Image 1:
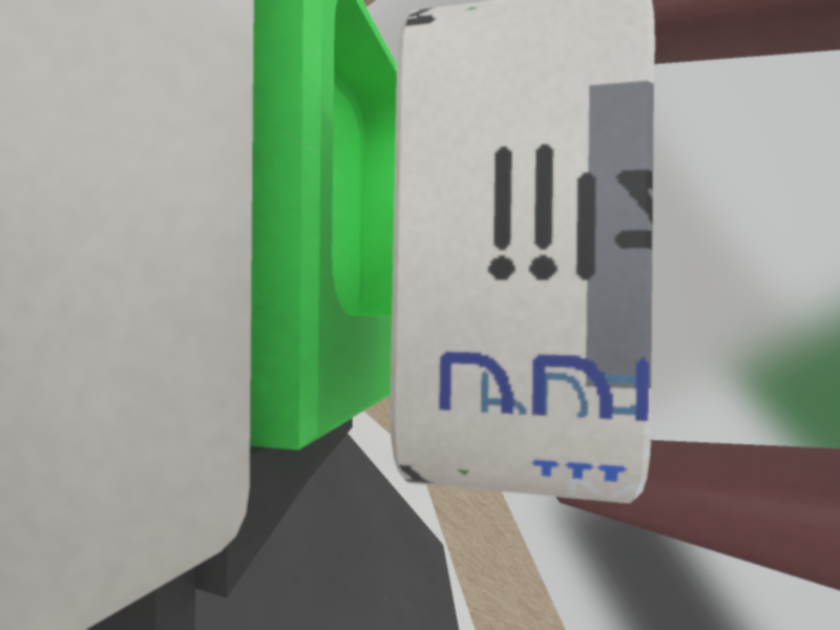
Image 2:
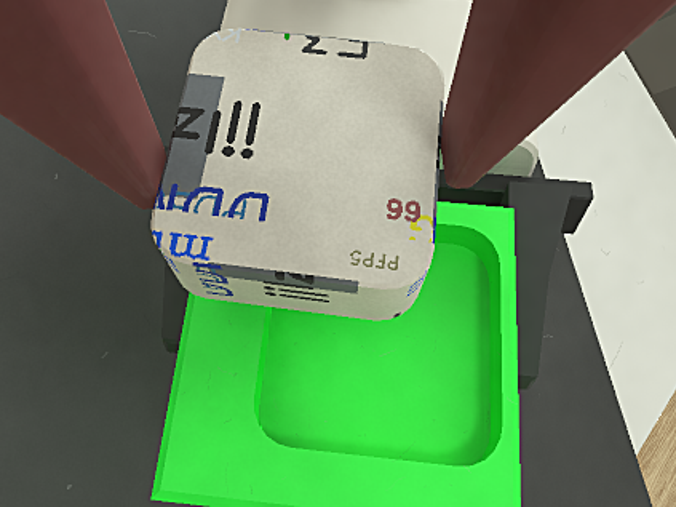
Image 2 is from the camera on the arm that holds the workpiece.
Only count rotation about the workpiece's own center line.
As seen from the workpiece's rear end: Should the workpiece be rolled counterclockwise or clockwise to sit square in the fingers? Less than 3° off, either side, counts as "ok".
Counterclockwise

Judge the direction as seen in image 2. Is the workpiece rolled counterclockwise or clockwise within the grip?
Clockwise
